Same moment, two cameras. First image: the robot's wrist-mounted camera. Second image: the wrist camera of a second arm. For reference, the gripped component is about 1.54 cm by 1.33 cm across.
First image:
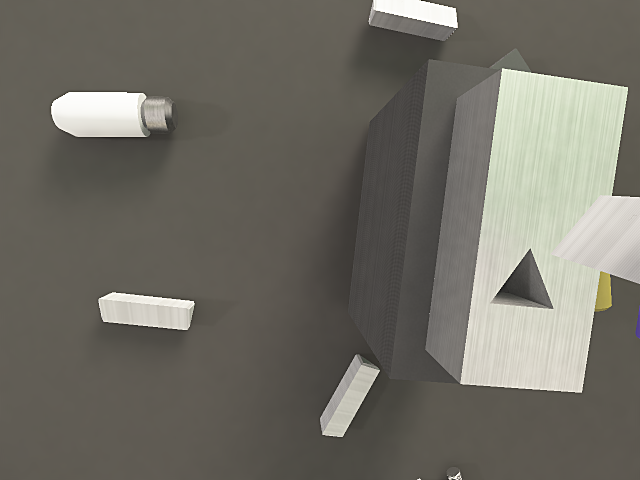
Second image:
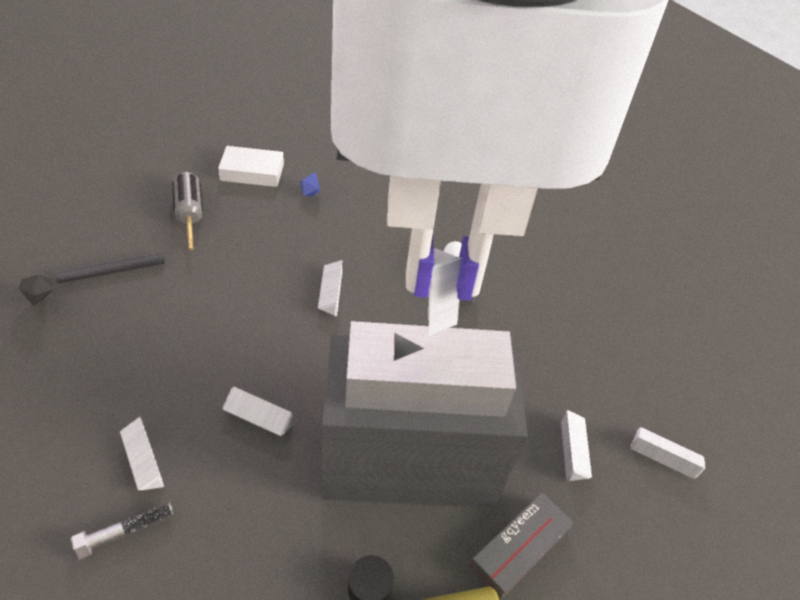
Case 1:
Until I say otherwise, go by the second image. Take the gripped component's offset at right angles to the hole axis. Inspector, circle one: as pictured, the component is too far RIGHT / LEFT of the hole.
Right

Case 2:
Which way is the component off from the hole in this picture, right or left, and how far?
Right, 14 mm

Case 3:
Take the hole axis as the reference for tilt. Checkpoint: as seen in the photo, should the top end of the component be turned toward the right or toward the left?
right

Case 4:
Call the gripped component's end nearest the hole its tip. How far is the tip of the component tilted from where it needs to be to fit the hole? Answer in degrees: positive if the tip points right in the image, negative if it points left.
+5.9°

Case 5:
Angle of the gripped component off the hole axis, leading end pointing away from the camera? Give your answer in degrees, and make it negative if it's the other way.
-5.3

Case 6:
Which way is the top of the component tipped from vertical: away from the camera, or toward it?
away

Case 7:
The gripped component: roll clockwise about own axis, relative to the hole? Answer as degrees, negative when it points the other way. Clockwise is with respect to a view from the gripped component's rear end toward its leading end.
0.0
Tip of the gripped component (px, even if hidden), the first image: (588,236)
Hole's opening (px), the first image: (524,286)
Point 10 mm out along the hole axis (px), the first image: (550,294)
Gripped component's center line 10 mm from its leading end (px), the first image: (621,244)
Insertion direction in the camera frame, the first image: [-0.09, -0.07, 0.99]
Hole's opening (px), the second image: (404,347)
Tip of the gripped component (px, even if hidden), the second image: (438,325)
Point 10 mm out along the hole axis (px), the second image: (406,335)
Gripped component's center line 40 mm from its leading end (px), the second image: (441,261)
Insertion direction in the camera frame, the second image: [-0.09, 0.65, 0.76]
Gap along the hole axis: 19 mm
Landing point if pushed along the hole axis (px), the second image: (433,349)
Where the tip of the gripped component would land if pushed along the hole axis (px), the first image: (532,232)
